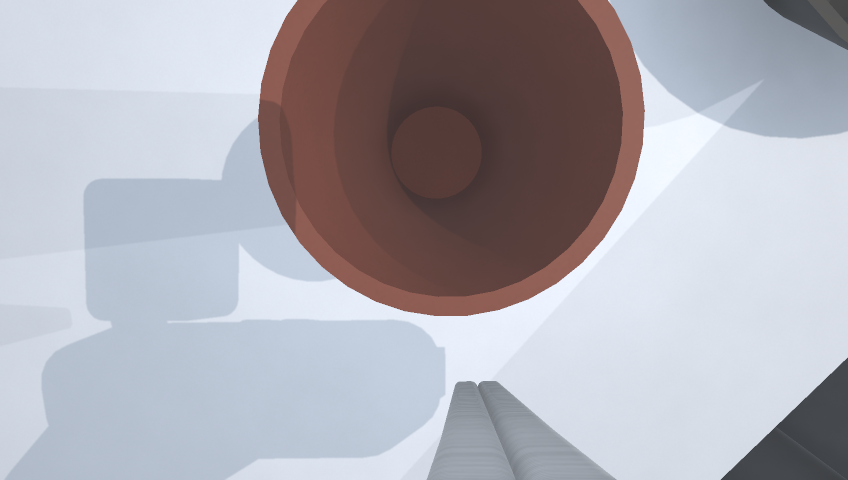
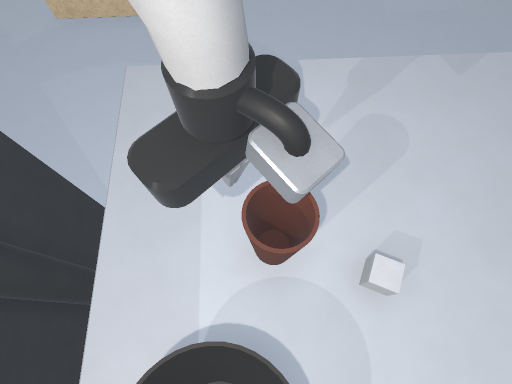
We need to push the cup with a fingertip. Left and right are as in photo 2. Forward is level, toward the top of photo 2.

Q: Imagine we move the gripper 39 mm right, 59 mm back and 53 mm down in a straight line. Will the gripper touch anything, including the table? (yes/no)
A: yes
